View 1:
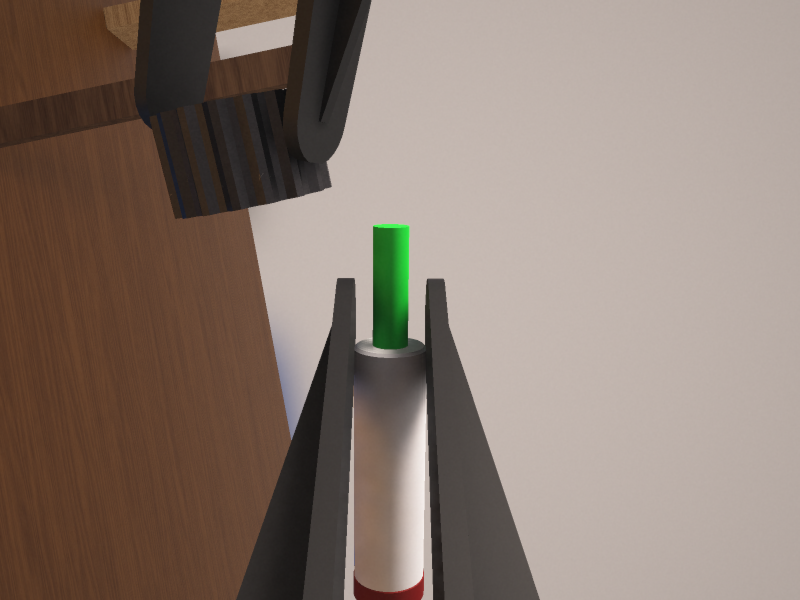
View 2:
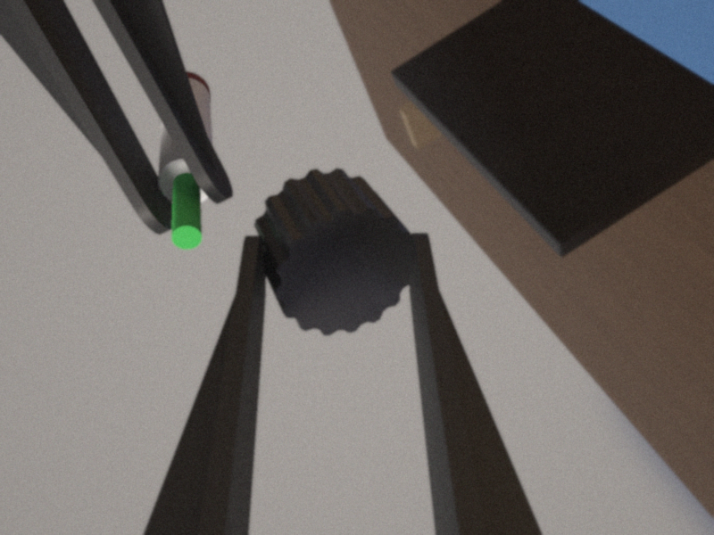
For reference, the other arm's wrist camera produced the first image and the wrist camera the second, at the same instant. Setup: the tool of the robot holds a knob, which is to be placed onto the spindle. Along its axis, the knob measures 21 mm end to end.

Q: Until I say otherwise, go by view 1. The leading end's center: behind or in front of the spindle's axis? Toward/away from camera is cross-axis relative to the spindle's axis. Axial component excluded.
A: behind

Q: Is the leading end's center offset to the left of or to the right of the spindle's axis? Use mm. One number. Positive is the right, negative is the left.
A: -27.7

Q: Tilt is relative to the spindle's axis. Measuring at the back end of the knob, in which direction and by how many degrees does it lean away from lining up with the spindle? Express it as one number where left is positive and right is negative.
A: +11°

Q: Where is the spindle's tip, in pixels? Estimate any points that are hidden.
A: (391, 225)

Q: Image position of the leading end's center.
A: (254, 201)

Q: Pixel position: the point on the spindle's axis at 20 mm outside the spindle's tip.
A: (391, 121)

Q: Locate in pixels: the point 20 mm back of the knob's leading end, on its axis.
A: (232, 106)

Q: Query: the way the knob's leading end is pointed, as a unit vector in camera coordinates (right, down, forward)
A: [0.19, 0.96, 0.22]

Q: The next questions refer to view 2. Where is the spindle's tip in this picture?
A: (186, 237)

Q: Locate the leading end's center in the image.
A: (319, 230)

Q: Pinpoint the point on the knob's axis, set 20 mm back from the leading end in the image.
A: (347, 273)

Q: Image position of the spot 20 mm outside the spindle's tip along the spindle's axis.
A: (186, 292)

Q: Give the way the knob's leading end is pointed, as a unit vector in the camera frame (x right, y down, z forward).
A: [-0.35, -0.53, 0.78]

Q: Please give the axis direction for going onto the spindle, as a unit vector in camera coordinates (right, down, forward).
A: [-0.19, -0.63, 0.75]

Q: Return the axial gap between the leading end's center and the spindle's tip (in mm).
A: 3.4 mm

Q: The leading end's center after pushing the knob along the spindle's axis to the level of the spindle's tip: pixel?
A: (317, 222)

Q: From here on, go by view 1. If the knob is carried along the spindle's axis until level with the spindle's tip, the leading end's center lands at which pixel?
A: (255, 217)
